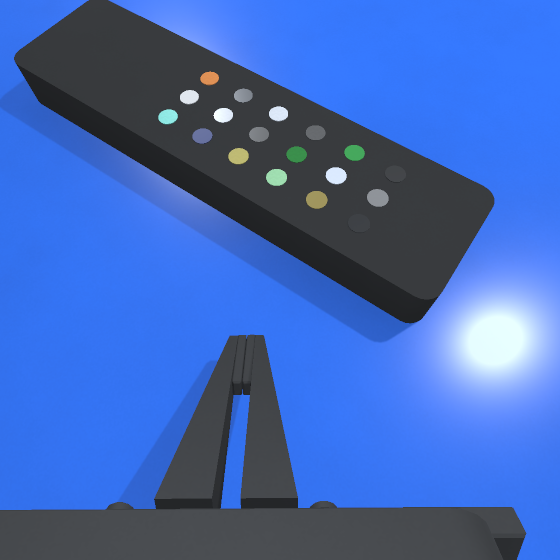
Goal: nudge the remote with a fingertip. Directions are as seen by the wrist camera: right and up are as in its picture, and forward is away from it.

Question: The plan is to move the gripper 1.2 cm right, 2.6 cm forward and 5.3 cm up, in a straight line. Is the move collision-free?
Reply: No.

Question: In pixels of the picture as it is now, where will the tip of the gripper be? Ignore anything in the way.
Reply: (285, 182)

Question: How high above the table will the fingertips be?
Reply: 1.1 cm
